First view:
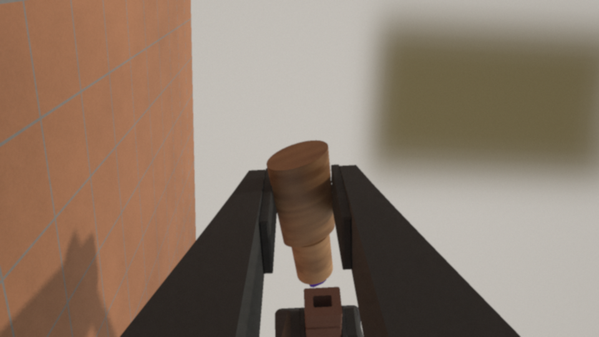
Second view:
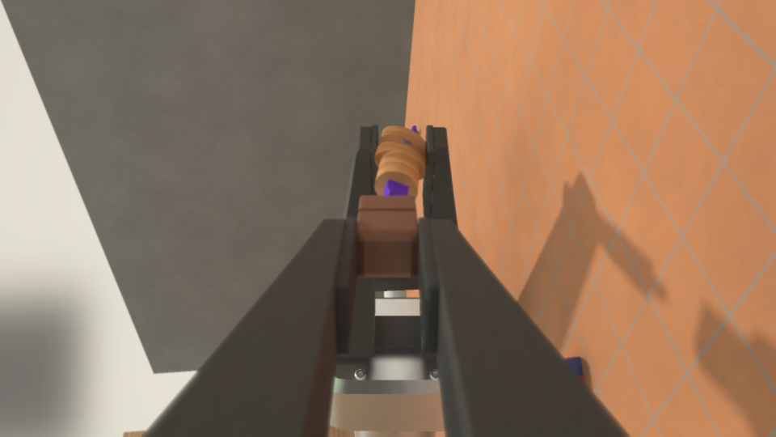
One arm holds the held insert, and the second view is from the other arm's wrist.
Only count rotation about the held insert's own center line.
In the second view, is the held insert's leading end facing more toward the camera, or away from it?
Toward
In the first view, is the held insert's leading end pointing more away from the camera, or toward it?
Away
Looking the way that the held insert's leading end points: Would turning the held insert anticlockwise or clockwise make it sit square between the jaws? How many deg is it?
21° clockwise
